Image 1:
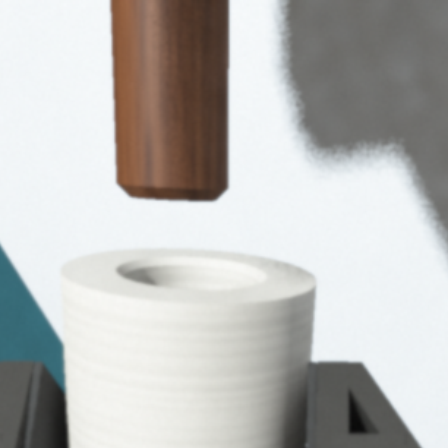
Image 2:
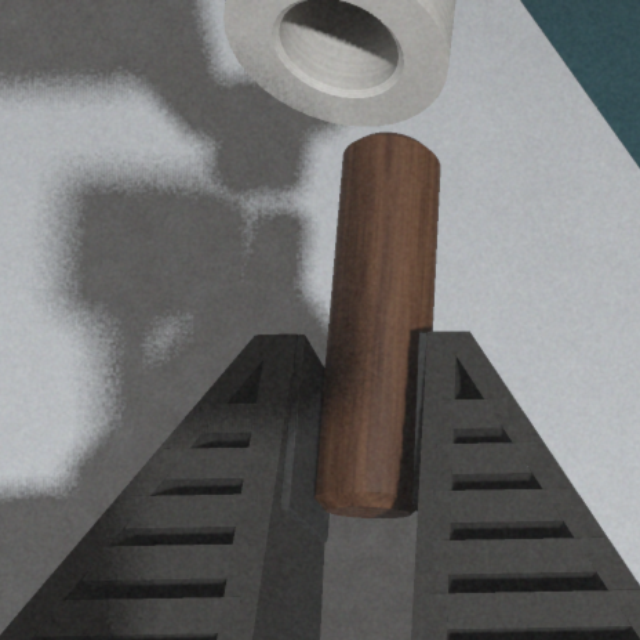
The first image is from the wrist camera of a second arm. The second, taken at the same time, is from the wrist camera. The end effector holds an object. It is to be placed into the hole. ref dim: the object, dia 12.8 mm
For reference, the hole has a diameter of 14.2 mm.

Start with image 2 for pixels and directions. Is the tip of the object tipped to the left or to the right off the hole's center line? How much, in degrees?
3 deg left
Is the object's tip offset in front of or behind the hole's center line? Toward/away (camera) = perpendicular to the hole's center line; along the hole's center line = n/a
Behind
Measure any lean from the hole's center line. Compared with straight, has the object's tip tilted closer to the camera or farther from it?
Closer to the camera.
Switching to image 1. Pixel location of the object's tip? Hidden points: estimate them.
(173, 199)
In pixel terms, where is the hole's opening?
(192, 272)
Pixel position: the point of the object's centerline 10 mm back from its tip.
(172, 107)
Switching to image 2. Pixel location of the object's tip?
(392, 154)
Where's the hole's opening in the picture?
(339, 51)
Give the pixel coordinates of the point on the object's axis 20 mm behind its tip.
(383, 294)
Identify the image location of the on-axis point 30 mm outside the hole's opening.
(302, 268)
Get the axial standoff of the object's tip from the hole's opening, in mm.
5.7
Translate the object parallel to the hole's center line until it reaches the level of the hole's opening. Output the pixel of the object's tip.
(397, 119)
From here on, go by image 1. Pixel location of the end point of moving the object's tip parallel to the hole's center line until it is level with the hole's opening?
(173, 248)
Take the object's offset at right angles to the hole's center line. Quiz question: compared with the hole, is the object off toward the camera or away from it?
Away from it
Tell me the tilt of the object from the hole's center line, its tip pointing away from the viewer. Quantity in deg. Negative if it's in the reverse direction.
-5
